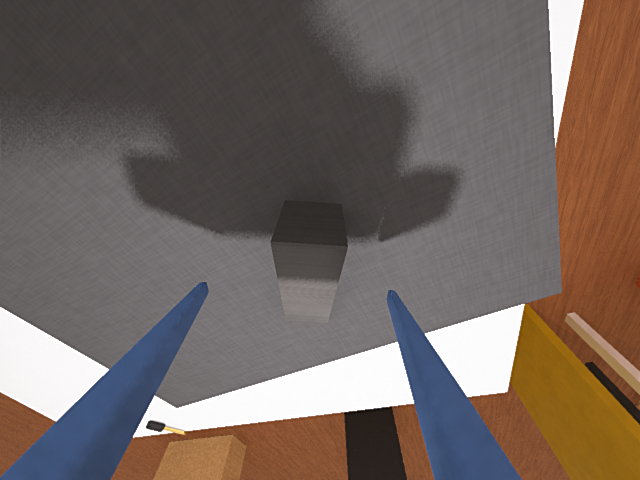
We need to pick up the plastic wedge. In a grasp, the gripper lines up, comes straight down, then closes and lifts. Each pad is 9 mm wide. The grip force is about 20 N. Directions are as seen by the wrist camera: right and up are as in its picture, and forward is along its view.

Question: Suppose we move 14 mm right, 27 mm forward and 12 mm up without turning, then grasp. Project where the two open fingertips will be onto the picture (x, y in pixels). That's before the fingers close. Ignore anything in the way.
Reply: [246, 261] and [396, 268]

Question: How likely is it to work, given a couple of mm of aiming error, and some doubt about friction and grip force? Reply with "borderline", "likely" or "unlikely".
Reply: likely

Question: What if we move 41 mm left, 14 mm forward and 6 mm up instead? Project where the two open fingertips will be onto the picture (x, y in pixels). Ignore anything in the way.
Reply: [151, 272] and [315, 279]

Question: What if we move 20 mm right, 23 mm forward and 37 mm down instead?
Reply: [253, 337] and [407, 343]

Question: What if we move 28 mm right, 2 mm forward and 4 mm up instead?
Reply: [259, 279] and [436, 287]

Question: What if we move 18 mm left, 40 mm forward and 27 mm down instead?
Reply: [208, 314] and [347, 319]
